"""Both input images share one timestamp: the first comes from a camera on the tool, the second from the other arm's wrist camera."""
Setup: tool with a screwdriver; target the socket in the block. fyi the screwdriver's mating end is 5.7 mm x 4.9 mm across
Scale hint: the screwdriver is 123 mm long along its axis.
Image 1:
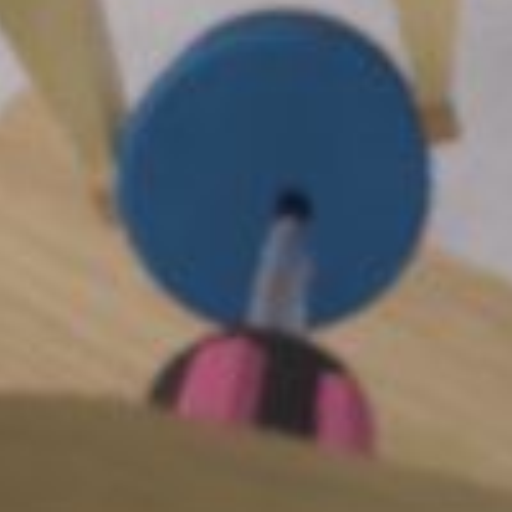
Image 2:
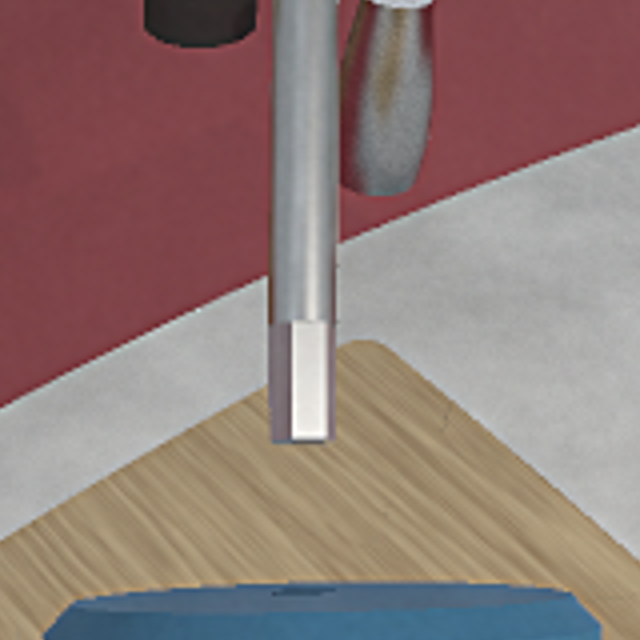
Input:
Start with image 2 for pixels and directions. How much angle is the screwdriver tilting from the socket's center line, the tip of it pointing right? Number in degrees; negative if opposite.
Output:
0

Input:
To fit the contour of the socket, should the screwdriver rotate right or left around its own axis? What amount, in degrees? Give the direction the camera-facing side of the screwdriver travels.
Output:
Hard to tell from this view: probably between 5° left and 23° right. A closer look or another angle would help.

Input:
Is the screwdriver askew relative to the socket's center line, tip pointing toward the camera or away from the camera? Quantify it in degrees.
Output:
0°
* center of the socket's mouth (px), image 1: (292, 208)
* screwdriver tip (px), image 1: (291, 237)
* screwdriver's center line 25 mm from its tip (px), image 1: (282, 285)
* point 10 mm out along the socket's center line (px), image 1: (289, 224)
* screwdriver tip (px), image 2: (303, 444)
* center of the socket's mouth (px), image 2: (304, 591)
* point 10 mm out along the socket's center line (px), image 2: (302, 470)
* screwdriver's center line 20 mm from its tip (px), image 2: (303, 211)
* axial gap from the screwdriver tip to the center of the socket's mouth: 12.2 mm
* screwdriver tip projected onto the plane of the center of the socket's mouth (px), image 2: (304, 590)
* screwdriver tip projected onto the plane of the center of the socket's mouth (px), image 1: (294, 217)
